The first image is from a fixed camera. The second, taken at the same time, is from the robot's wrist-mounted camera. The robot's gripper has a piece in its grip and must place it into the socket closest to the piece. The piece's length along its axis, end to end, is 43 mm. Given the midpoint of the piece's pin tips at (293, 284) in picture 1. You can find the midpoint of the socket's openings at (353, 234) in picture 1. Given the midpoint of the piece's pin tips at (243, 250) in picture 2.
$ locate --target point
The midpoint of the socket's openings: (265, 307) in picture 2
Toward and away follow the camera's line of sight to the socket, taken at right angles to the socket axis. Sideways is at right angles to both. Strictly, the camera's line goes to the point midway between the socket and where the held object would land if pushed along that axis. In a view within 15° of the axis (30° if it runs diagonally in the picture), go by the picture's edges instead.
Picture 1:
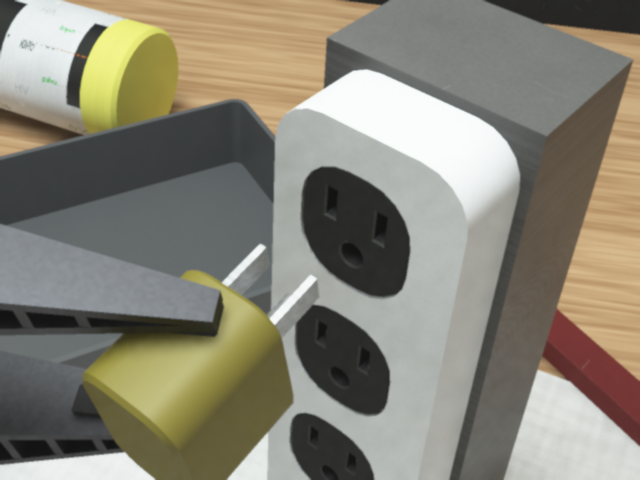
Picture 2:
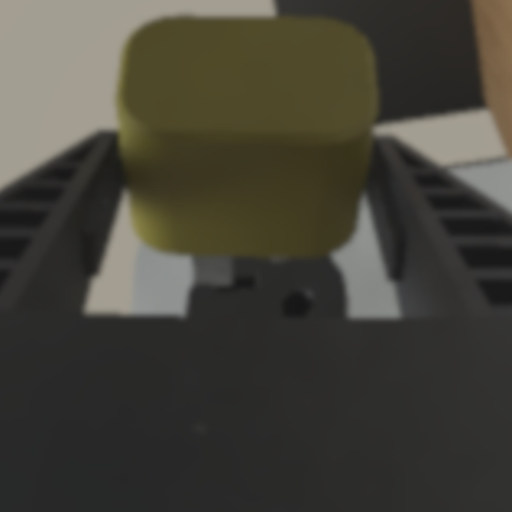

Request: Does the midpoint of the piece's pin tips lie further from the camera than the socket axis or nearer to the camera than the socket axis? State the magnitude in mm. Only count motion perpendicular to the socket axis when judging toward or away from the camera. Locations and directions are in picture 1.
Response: Further, 0.3 mm
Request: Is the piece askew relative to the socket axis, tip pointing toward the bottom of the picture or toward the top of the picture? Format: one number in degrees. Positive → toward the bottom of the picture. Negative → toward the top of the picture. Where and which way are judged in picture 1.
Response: -7
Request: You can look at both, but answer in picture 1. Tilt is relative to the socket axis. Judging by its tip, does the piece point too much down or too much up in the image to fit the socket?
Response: up
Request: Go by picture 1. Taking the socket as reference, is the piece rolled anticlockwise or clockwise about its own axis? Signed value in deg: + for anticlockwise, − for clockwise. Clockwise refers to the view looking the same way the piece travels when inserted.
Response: -1
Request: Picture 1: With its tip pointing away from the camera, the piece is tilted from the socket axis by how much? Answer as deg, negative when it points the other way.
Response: -11
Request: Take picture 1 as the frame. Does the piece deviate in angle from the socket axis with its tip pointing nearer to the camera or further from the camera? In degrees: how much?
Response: Nearer, 11 degrees
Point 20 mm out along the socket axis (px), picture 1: (291, 283)
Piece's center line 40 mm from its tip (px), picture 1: (153, 433)
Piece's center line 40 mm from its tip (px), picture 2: (246, 87)
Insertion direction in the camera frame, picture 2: [0.23, 0.60, 0.77]
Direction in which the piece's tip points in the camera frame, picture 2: [0.00, 0.62, 0.79]
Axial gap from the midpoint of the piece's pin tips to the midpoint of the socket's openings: 19.5 mm
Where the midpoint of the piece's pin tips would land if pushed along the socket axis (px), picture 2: (267, 307)
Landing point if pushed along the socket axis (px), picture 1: (352, 235)
